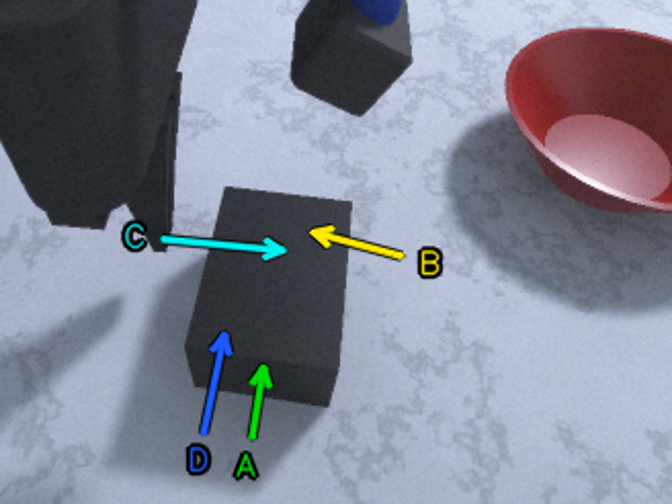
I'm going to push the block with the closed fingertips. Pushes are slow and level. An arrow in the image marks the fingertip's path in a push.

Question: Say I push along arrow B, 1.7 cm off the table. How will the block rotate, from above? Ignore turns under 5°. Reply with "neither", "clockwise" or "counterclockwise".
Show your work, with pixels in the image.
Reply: The push goes from (400, 256) to (313, 232).
In the image, it goes mostly left.
The center of mass is at (274, 292).
The push's line passes above the center of mass.
Pushing left, above the center of mass, turns it counterclockwise.
Answer: counterclockwise
